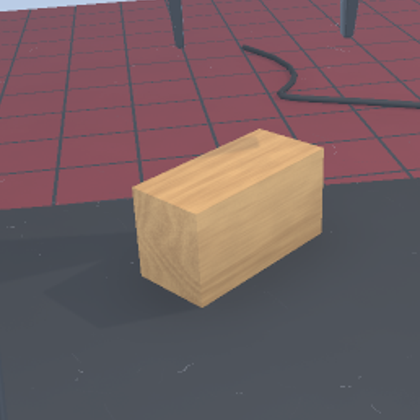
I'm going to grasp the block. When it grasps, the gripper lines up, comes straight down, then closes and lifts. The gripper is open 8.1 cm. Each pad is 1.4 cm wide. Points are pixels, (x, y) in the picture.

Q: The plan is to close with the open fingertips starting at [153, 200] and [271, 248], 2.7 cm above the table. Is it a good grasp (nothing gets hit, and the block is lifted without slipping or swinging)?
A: Yes.
